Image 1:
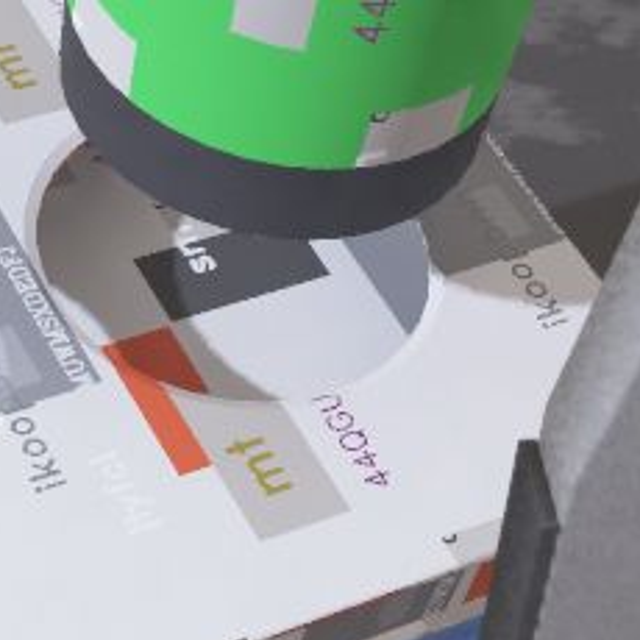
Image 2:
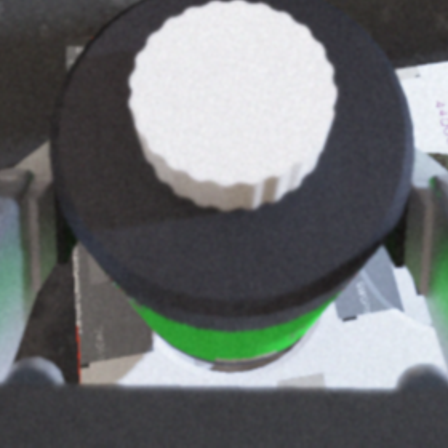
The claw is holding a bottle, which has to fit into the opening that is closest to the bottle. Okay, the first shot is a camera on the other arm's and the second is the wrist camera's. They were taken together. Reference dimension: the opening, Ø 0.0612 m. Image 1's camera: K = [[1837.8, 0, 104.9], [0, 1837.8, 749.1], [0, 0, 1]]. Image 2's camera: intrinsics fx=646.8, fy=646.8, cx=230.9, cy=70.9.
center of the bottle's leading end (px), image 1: [270, 92]
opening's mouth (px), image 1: [236, 241]
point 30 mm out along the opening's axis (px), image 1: [273, 84]
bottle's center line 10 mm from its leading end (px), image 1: [284, 33]
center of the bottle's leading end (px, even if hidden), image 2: [230, 254]
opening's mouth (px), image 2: [230, 271]
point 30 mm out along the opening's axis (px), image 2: [230, 250]
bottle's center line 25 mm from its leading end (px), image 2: [230, 232]
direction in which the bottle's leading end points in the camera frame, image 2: [0.00, 0.48, 0.88]
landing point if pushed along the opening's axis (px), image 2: [230, 273]
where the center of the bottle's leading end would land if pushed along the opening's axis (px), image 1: [235, 238]
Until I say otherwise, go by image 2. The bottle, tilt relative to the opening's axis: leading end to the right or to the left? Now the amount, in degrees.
0 deg
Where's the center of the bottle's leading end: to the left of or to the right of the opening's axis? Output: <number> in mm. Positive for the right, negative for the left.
-0.1
